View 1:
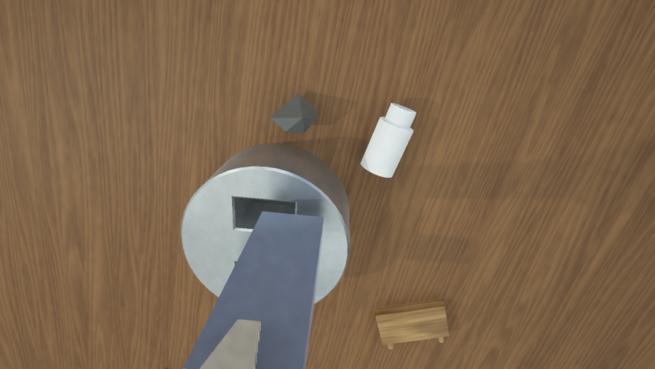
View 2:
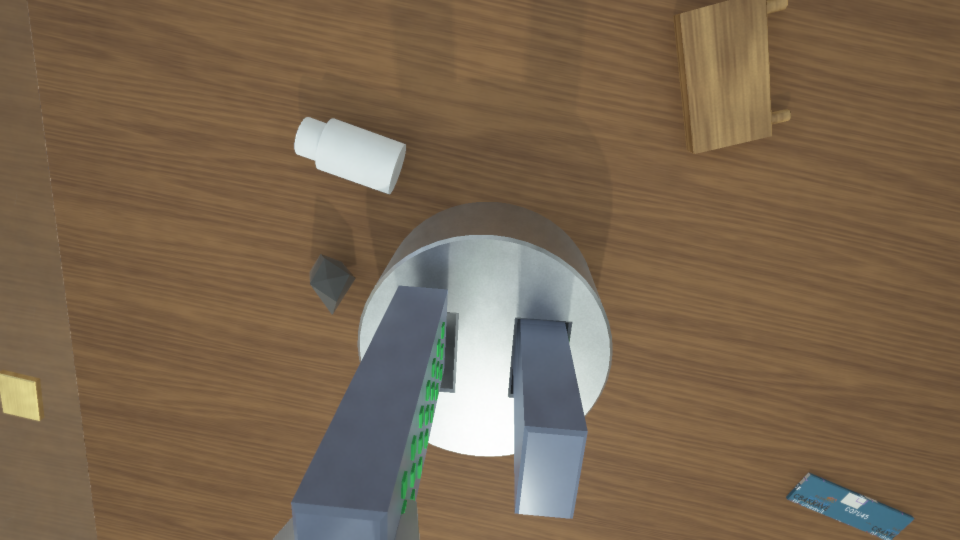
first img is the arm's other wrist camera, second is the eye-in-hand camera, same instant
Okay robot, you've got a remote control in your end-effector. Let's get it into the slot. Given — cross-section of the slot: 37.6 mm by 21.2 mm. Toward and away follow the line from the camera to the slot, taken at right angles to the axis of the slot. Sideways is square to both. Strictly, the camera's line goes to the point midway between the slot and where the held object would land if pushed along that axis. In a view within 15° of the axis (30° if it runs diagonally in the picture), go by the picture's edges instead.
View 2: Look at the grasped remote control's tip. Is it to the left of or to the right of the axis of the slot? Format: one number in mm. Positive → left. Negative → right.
5.8
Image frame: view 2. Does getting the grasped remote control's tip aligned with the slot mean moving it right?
Yes
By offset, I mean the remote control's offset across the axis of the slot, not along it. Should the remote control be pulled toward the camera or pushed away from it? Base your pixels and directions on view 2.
pushed
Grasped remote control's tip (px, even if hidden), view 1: (292, 227)
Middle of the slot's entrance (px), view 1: (264, 216)
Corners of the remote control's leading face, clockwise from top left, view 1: (264, 212), (321, 217), (319, 242), (264, 237)
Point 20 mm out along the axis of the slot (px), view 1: (256, 232)
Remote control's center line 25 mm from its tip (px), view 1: (285, 251)
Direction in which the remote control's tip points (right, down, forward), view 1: [0.07, -0.38, 0.92]
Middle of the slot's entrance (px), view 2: (429, 352)
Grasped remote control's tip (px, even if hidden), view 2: (422, 326)
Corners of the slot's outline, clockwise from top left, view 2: (405, 311), (455, 315), (452, 390), (405, 386)
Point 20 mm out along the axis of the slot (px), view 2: (422, 378)
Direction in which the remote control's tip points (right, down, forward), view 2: [0.07, -0.38, 0.92]
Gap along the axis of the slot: 13.2 mm
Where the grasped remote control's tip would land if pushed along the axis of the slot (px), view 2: (427, 311)
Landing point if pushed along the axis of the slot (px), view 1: (295, 217)
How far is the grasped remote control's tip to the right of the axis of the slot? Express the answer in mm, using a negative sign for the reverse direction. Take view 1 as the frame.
18.1
